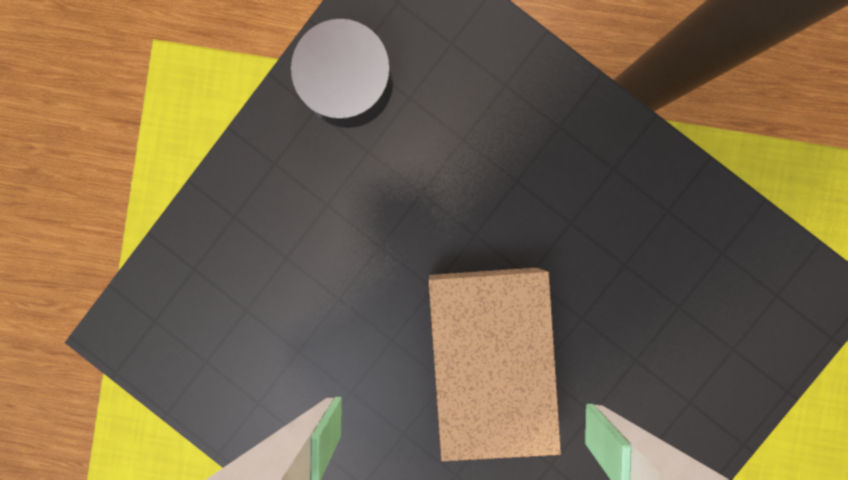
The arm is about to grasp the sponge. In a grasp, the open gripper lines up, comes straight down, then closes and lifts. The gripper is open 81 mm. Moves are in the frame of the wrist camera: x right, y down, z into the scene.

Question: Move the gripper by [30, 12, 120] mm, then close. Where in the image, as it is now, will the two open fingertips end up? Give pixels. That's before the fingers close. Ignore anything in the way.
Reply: [427, 356] and [561, 360]

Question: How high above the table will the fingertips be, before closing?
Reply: 25 mm

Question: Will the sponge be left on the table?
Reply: No.

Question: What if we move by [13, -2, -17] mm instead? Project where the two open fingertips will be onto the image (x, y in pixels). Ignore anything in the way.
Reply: [373, 432] and [650, 440]

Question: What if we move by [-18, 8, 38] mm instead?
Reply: [317, 398] and [509, 403]

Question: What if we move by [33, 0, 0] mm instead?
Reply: [439, 416] and [684, 423]

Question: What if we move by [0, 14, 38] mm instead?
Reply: [358, 413] and [551, 418]
